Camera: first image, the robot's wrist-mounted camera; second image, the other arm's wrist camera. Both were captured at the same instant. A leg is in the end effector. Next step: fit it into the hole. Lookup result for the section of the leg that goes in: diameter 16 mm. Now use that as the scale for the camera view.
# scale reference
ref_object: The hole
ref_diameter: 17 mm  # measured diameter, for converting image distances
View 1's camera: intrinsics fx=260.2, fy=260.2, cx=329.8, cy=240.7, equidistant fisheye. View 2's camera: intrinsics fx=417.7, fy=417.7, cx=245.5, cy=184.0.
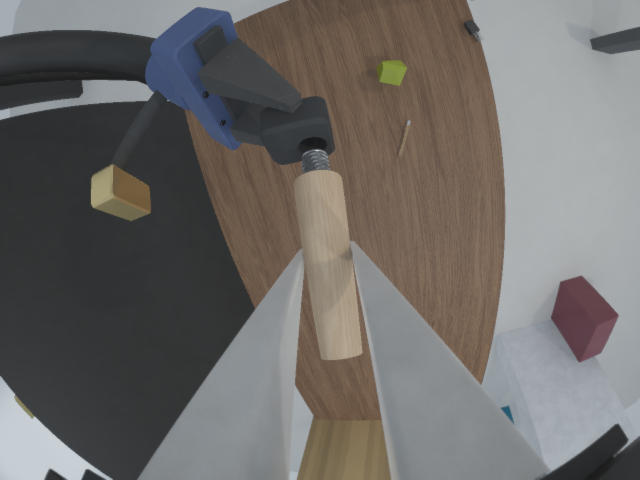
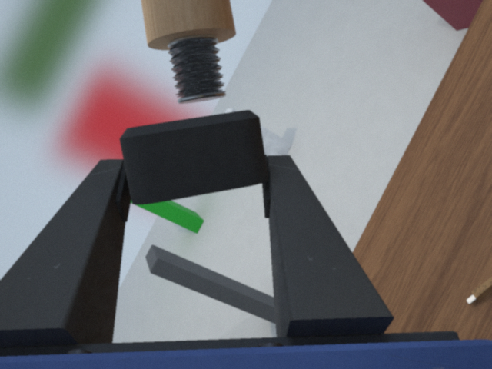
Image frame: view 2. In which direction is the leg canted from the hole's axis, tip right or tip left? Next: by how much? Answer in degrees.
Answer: 0 deg
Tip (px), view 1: (314, 156)
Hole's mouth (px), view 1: (312, 146)
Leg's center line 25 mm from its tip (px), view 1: (319, 193)
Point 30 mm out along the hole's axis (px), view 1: (318, 191)
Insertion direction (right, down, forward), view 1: [-0.14, -0.95, 0.27]
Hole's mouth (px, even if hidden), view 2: (198, 119)
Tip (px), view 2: (202, 100)
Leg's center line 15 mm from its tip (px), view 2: (193, 50)
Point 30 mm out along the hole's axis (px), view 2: (181, 19)
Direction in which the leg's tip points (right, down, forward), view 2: [0.15, 0.98, 0.15]
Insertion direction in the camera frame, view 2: [0.15, 0.98, 0.15]
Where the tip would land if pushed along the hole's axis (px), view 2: (205, 118)
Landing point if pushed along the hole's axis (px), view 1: (313, 148)
